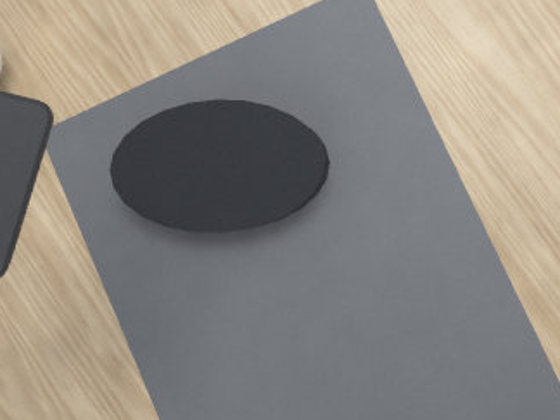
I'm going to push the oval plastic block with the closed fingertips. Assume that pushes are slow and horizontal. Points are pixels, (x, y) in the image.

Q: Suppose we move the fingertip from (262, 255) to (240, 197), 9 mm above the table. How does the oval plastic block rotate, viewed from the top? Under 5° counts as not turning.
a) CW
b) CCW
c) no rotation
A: c
